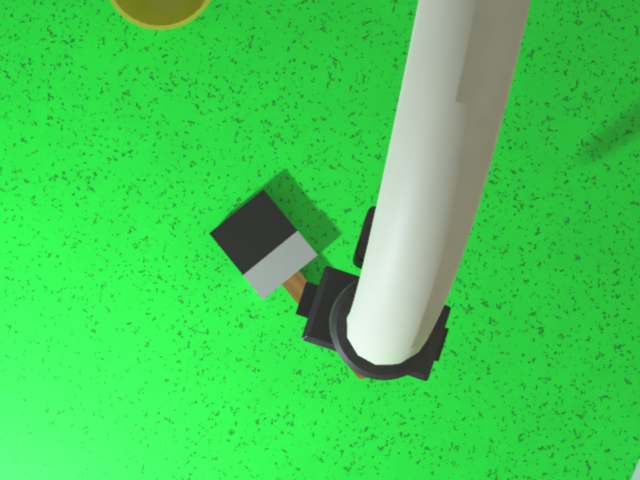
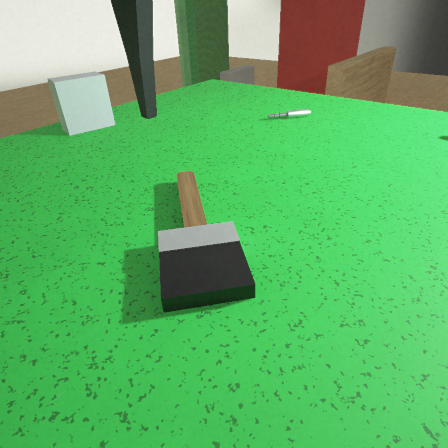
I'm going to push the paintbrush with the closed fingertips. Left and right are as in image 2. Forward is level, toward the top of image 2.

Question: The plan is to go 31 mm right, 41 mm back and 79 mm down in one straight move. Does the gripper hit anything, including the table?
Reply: Yes.
